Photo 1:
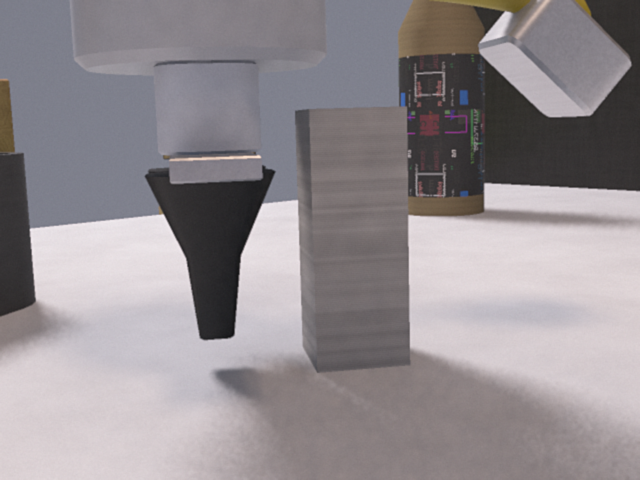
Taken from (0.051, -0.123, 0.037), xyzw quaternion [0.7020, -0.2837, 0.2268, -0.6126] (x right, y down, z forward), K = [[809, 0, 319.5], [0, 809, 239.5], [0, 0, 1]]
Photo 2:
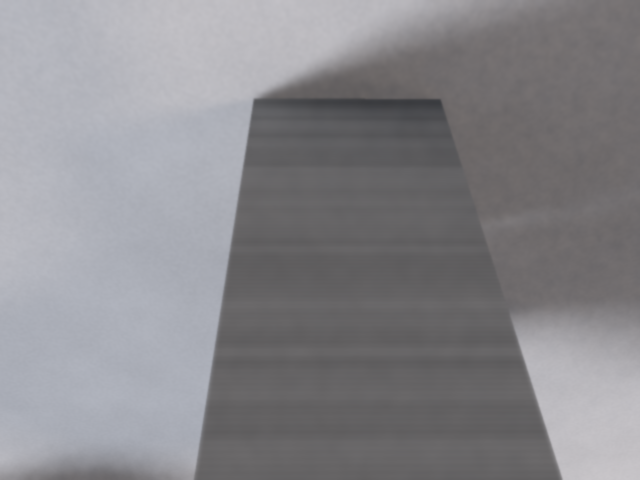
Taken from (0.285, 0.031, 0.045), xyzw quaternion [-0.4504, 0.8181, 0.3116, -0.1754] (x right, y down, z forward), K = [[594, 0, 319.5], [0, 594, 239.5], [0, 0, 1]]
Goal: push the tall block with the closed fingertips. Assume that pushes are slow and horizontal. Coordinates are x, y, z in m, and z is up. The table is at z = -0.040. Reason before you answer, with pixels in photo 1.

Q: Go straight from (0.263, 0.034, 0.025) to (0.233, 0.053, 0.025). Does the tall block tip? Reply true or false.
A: Center of mass: (351, 234)
Path: (478, 150) to (368, 154)
The push is 0.065 m up, and the edge of the base is 0.015 m past the center of mass.
Tipping takes table friction over about 0.2, and most tables have more.
Answer: true
